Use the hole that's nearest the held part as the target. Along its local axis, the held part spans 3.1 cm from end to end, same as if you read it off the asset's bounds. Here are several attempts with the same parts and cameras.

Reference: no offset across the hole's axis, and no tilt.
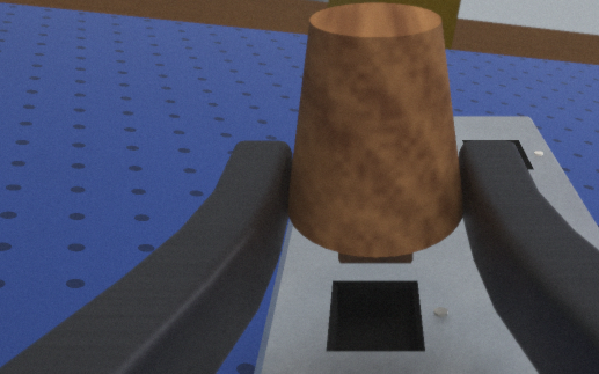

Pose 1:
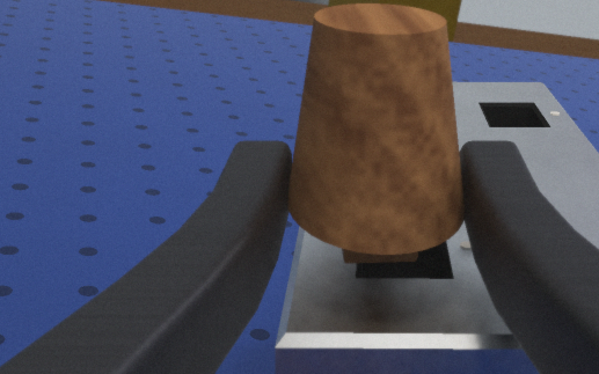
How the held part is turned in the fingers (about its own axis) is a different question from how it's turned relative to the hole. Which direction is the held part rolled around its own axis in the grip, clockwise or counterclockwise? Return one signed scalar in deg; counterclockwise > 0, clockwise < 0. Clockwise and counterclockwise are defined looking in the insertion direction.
7
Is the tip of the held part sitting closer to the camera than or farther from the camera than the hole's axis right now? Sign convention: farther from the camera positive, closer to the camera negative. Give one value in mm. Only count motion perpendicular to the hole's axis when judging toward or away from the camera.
-3

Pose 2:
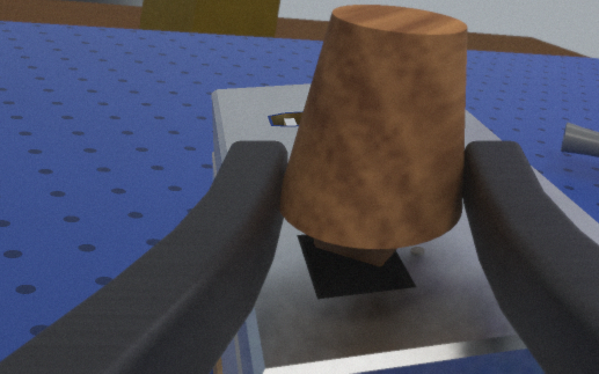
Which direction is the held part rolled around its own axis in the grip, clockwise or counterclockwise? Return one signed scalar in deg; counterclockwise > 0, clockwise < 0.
-20
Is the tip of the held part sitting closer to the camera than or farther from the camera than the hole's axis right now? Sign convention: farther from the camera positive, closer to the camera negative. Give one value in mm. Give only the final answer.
1

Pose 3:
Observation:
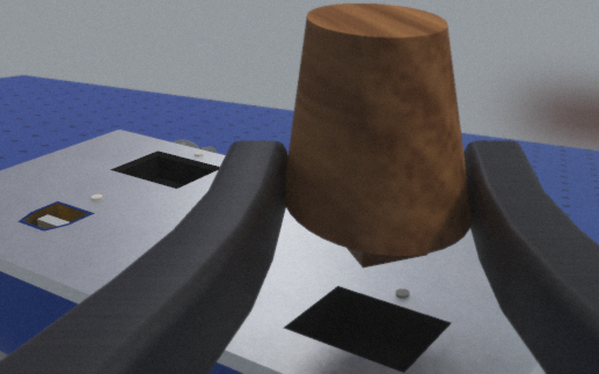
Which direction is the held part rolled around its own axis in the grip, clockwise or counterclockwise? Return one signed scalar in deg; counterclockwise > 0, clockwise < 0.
23
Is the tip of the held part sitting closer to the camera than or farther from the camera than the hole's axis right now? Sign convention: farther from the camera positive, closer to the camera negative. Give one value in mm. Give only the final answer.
6
